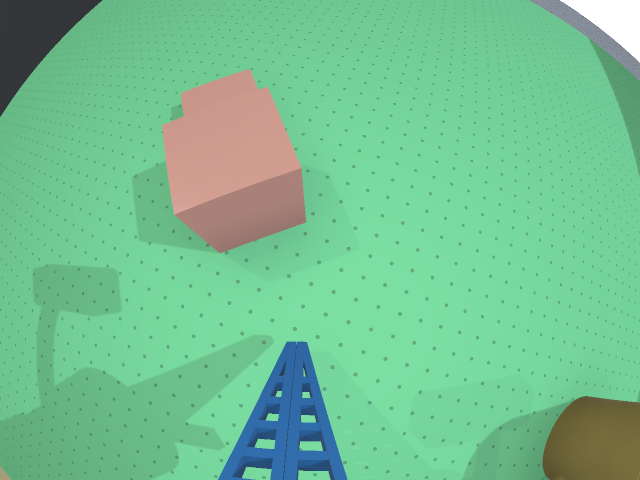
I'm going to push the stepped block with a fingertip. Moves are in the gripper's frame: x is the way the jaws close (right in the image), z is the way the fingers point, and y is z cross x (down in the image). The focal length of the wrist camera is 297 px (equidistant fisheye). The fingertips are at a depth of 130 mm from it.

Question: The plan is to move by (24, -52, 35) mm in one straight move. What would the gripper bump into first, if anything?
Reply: Nothing

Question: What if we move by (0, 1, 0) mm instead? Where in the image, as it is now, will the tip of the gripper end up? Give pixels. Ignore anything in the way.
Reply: (297, 347)

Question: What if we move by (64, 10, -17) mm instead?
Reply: (437, 379)

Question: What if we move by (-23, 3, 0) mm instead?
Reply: (247, 348)
